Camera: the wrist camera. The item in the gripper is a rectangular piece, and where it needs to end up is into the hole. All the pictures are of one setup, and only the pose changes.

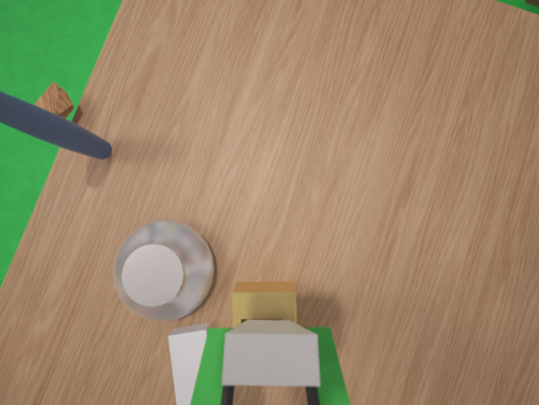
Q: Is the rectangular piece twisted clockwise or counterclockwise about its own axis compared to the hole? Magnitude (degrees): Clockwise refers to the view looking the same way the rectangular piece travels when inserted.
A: 1° clockwise
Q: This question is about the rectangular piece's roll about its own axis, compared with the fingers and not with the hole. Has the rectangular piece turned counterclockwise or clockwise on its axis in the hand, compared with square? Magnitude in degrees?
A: 1° clockwise

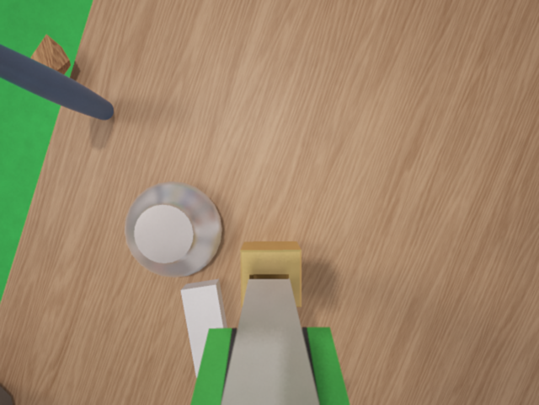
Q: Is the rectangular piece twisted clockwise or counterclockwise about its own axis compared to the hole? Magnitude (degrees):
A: 0°
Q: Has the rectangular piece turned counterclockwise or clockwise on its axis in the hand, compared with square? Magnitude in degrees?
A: 0°

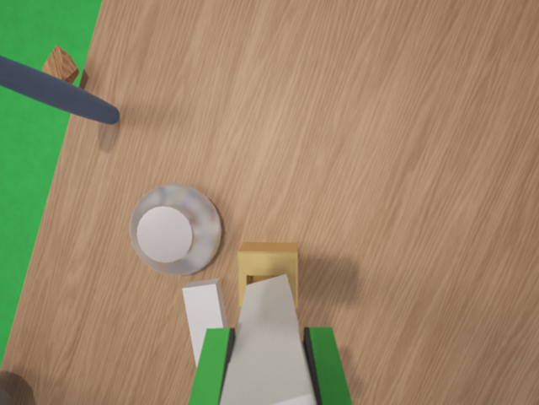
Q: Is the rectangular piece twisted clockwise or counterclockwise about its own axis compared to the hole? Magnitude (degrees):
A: 15° counterclockwise
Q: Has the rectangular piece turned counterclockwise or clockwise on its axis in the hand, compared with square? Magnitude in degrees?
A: 15° counterclockwise
